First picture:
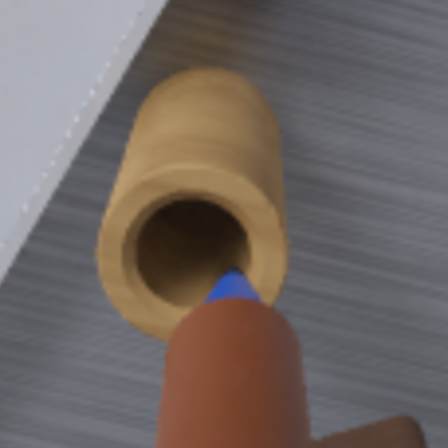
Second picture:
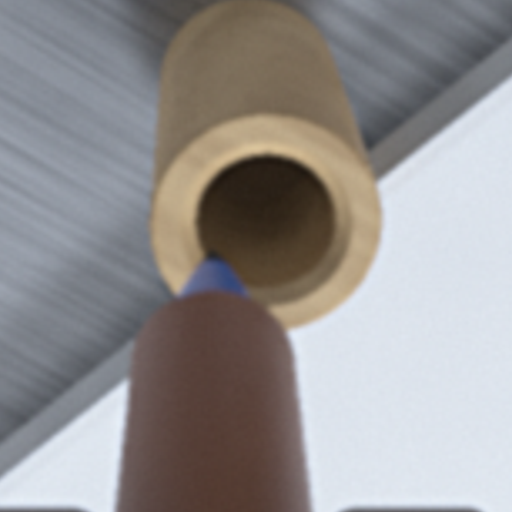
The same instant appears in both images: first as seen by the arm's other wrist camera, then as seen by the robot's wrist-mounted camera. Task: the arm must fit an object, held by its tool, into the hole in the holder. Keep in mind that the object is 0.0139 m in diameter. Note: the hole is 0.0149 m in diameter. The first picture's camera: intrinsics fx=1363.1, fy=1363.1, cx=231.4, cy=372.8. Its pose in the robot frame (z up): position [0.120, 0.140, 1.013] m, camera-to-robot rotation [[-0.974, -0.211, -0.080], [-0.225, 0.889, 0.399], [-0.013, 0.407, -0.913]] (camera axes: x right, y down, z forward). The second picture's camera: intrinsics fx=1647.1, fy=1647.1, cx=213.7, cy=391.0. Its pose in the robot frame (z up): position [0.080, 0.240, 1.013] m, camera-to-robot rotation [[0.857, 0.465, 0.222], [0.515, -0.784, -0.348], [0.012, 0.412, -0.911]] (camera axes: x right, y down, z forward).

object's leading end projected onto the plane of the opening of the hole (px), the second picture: (211, 226)
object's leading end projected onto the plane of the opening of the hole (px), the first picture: (235, 245)
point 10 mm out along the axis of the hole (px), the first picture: (189, 286)
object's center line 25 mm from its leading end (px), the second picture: (213, 355)
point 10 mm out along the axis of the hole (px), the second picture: (270, 259)
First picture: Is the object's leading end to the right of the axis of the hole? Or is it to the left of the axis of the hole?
right
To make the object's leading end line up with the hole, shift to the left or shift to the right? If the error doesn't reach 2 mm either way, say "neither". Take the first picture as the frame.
left
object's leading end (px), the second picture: (212, 256)
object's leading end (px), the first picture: (234, 270)
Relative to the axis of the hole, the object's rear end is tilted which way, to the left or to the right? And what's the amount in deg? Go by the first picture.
1° right
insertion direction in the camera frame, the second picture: [-0.01, -0.41, 0.91]
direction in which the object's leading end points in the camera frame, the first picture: [0.00, -0.40, 0.91]
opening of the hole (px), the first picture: (192, 258)
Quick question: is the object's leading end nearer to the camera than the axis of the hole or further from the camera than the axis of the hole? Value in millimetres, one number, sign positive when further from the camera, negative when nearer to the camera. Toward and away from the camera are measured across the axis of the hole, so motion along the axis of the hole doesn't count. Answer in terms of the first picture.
-2
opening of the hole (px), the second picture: (266, 226)
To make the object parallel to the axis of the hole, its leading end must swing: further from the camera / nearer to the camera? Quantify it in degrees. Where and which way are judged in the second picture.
0°
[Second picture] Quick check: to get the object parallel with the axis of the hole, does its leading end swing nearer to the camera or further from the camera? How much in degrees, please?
0°
